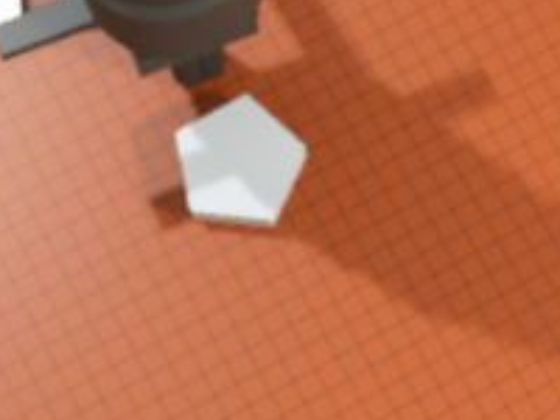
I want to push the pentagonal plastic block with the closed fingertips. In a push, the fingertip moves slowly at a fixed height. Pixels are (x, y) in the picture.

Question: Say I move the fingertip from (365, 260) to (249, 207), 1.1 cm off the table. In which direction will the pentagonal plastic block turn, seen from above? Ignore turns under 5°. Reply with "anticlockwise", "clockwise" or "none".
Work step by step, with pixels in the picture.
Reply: In the picture, it goes mostly left.
The center of mass is at (239, 164).
The push's line passes below the center of mass.
Pushing left, below the center of mass, turns it clockwise.
Answer: clockwise
